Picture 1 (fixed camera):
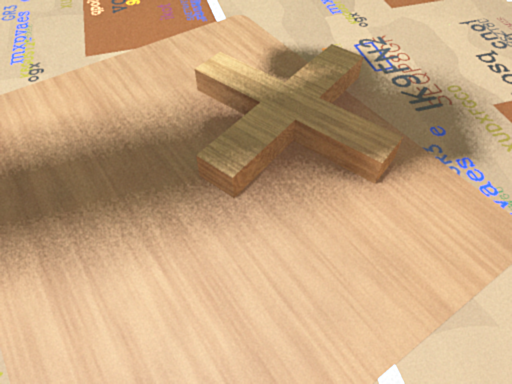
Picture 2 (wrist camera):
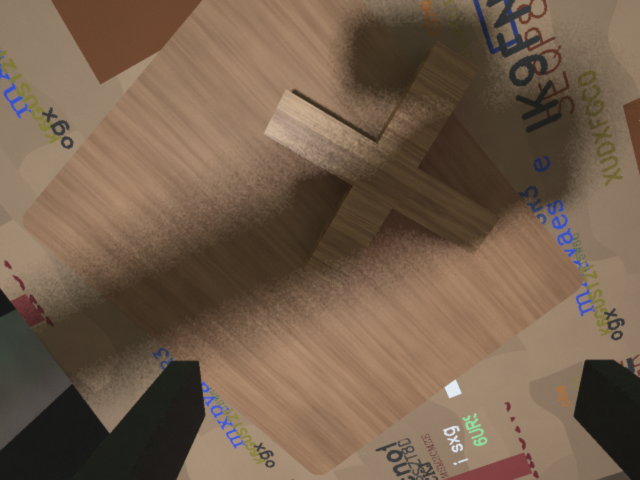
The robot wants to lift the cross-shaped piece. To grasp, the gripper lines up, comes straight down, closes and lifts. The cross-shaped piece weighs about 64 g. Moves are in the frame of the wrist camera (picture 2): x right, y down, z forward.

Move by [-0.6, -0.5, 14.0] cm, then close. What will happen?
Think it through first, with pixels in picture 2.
Open fingertips: [268, 284] and [398, 283]
Their height above the table: 0.9 cm
Way in: clear.
The fingers overlap it by 0.8 cm from their tips.
They meet a corner or a slope.
That's too steep for friction to hold.
Answer: It slips out as the fingers close.

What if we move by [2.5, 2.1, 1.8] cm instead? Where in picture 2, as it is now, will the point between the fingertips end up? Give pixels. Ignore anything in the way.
[471, 438]

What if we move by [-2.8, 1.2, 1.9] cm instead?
[271, 404]

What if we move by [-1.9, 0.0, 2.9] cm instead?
[306, 347]

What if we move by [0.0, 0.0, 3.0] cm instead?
[368, 346]

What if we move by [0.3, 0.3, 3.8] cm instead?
[374, 346]

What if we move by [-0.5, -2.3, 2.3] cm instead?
[355, 272]

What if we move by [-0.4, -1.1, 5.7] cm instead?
[347, 294]
